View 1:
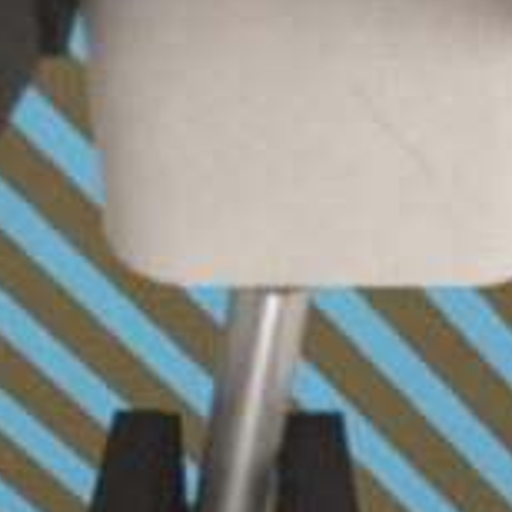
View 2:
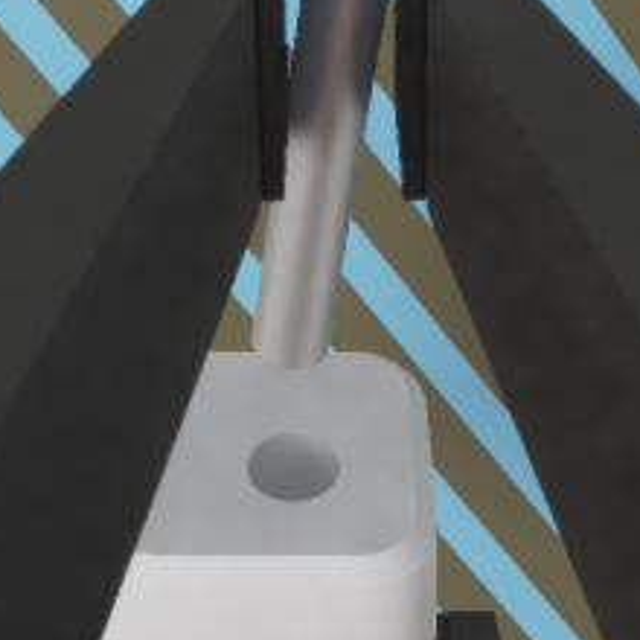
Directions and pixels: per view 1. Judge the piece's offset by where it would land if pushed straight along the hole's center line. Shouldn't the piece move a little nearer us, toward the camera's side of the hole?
Yes
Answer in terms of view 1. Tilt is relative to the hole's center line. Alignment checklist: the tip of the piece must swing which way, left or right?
left
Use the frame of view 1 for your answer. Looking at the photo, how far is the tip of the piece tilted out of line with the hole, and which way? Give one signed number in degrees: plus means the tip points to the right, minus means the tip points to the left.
9°
